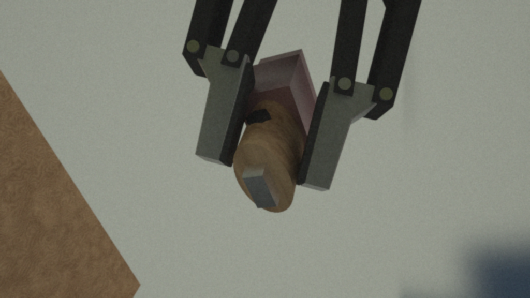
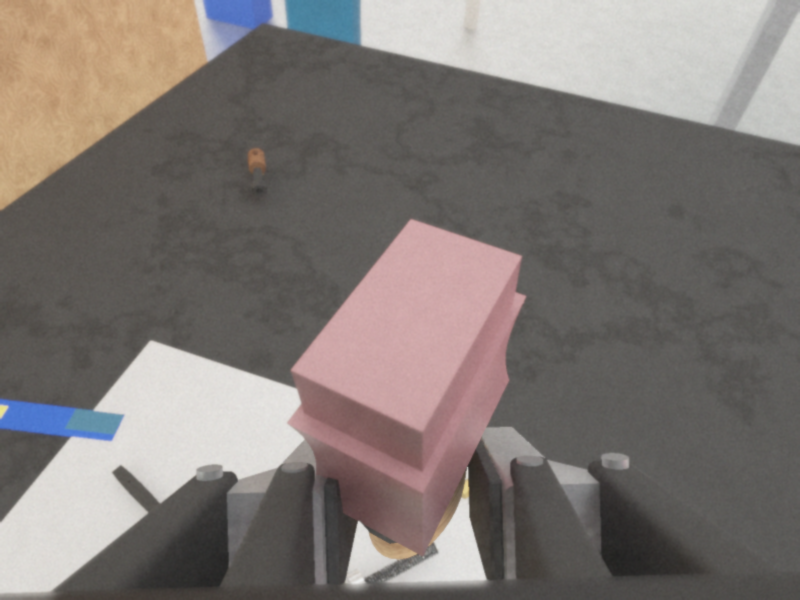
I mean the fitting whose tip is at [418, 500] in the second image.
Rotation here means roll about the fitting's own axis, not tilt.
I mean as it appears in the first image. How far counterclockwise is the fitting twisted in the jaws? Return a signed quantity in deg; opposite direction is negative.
29
